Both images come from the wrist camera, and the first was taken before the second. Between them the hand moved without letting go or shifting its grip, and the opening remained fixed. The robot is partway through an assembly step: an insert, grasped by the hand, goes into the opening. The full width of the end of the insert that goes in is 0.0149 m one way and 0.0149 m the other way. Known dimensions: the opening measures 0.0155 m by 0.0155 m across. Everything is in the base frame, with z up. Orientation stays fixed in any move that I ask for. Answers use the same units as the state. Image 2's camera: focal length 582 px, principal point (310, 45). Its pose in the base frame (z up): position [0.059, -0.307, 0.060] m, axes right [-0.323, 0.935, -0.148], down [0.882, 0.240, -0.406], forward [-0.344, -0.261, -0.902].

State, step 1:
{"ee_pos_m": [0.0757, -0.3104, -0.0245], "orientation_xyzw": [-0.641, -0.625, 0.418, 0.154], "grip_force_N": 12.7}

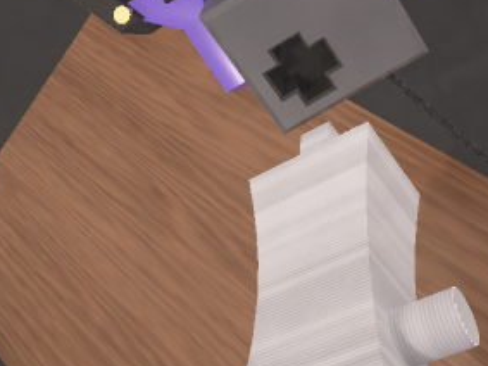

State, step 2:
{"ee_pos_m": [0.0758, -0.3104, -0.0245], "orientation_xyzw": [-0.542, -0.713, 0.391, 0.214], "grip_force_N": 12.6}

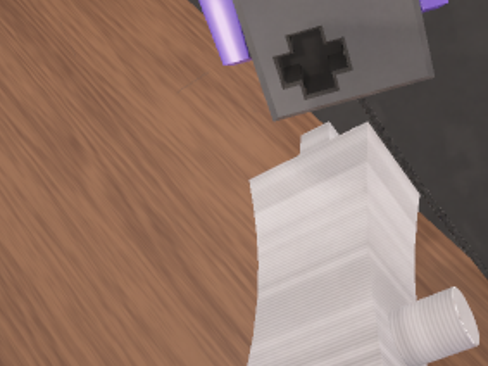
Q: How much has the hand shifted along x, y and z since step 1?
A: [0.0001, 0.0000, 0.0000]

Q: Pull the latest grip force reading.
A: 12.6 N

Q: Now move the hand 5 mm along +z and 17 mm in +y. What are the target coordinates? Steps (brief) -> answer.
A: Now at [0.0758, -0.3104, -0.0245]
Move by [0.0000, 0.0170, 0.0050]
x: 0.0758 + 0.0000 = 0.0758
y: -0.3104 + 0.0170 = -0.2934
z: -0.0245 + 0.0050 = -0.0195
Final answer: [0.0758, -0.2934, -0.0195]
